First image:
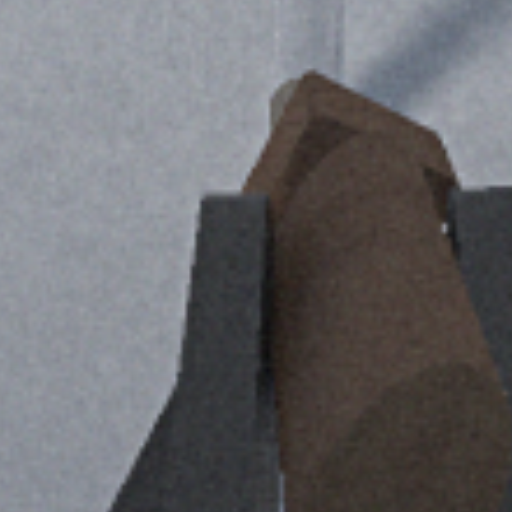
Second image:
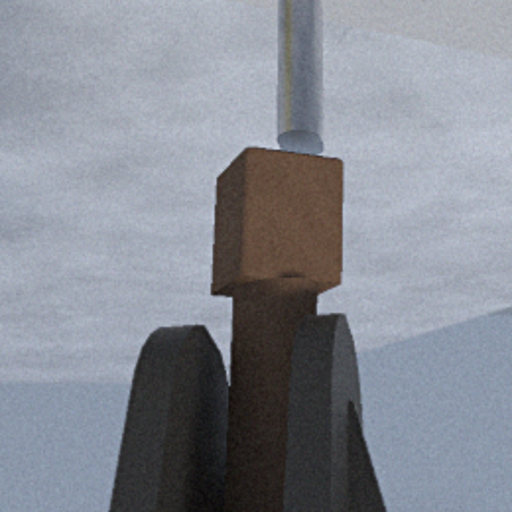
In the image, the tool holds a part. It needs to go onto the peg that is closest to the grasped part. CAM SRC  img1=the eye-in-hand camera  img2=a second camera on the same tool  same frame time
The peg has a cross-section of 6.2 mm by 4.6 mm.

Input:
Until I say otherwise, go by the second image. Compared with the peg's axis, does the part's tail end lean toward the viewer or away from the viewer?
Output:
Away
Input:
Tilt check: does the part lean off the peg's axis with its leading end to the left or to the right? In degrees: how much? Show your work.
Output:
Leading end at [278, 167]
30 mm back along its center line: [268, 475]
If it were straight, that would be at [275, 470]
The difference has a component of 8.0 px to the left
At about 11.3 px/mm, that's 8.0 / 11.3 = 0.7 mm
Its tail end leans asin(0.7 / 30) = 1° that way, so its leading end points to the right
=> 1° right
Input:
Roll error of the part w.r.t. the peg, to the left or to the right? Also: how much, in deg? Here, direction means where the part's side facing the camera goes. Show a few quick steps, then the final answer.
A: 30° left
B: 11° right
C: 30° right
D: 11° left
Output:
Across its leading end, its midline runs from [229, 161] to [325, 173]
Matched to the peg, that would run from [229, 168] to [328, 166]
So it's rolled about 30° to the right
=> C
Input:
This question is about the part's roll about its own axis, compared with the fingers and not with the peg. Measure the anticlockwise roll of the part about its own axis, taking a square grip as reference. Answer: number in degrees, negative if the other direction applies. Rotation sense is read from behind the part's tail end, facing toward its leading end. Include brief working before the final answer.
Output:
Across its leading end, its midline runs from [229, 161] to [325, 173]
Square in the fingers, that would run from [229, 168] to [328, 166]
So it's rolled about 29° clockwise
=> -29
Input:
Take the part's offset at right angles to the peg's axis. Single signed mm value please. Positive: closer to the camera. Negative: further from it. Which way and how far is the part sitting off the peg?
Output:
2.1
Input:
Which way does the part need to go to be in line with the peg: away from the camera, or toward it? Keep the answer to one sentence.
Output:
It needs to go away from the camera.
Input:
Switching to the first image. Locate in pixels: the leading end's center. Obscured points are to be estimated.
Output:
[333, 180]
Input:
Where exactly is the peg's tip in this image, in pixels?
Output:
[305, 121]
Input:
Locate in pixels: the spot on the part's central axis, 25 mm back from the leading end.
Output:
[357, 297]
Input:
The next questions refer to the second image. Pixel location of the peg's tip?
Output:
[300, 144]
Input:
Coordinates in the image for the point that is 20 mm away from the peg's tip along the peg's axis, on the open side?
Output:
[300, 326]
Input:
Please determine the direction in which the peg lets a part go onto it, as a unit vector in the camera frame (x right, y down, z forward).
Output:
[-0.08, -0.91, 0.41]
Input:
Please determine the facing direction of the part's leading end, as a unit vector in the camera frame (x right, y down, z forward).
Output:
[-0.03, -0.97, 0.26]
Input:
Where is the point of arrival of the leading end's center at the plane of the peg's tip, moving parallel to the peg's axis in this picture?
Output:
[279, 134]
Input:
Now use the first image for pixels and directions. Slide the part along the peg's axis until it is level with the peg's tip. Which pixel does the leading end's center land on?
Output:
[333, 156]
